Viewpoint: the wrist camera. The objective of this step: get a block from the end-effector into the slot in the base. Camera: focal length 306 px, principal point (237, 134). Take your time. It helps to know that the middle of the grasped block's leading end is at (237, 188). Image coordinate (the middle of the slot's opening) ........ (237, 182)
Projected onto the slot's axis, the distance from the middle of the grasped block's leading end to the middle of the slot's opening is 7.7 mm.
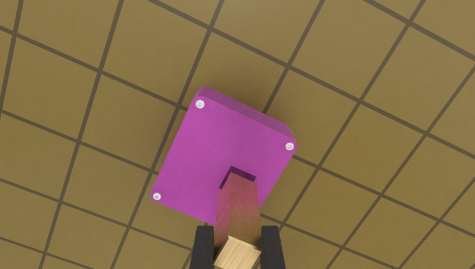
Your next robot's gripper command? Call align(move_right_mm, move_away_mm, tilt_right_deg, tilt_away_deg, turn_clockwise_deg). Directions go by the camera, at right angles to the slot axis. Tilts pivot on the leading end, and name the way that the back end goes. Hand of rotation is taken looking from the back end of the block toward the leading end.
align(-0.1, -0.2, 0, 0, 0)
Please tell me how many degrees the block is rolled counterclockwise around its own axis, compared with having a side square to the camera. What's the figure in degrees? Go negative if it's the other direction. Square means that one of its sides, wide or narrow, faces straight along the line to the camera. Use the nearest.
-26
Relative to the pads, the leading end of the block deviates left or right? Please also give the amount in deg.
0°
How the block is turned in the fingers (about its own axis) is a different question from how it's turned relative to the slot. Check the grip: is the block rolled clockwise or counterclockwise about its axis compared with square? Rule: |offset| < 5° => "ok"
Clockwise
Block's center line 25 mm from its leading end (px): (237, 209)
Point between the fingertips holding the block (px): (237, 245)
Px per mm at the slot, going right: 1.4
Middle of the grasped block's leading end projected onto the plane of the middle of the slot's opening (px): (237, 182)
